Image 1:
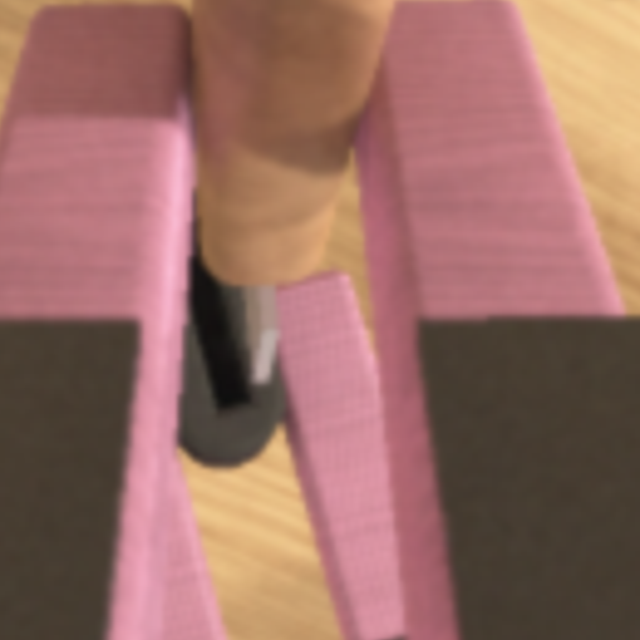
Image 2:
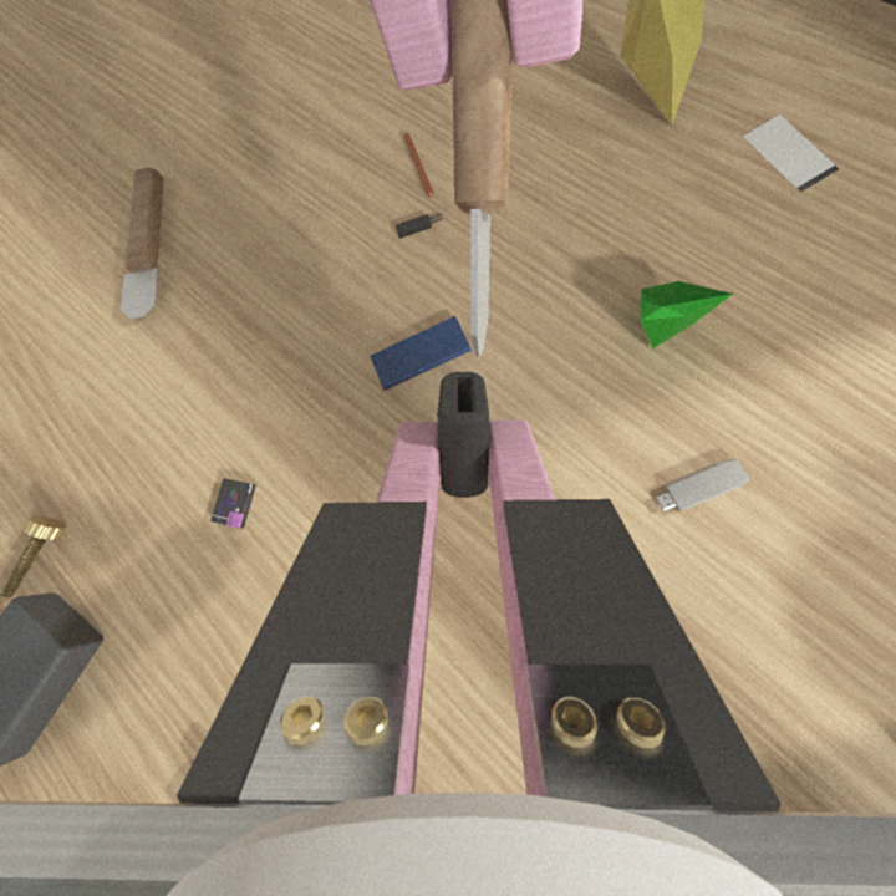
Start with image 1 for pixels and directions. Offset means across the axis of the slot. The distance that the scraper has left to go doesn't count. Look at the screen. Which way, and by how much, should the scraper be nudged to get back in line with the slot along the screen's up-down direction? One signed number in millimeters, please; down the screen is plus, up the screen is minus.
-1.0 mm
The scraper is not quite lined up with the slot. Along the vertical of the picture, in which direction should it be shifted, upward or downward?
Upward
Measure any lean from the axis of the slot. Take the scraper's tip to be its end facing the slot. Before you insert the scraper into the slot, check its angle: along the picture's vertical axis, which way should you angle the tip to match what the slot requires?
Up
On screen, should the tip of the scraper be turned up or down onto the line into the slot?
up
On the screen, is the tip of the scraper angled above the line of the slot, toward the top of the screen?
No
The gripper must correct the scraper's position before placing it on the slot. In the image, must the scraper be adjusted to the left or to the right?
To the left
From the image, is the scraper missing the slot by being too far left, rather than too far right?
No
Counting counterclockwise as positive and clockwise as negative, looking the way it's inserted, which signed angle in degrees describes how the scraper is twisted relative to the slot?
-10°
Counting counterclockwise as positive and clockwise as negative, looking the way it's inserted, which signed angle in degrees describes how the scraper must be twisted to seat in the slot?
10°
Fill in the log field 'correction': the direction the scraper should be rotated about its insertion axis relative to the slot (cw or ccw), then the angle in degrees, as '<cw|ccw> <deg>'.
ccw 10
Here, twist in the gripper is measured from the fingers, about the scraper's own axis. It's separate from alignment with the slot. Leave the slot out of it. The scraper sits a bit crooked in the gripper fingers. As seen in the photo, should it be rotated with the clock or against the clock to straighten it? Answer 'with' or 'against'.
with
